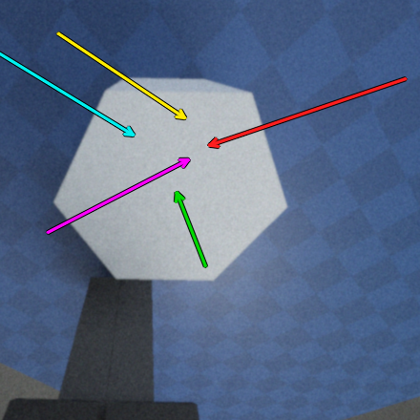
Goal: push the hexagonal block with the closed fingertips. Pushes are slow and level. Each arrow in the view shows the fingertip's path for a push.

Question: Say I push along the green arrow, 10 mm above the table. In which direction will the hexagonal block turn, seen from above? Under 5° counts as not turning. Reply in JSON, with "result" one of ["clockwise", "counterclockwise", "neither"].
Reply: {"result": "neither"}

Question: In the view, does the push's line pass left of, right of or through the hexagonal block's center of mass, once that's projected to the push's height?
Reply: Through it

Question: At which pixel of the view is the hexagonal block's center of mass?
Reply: [164, 168]
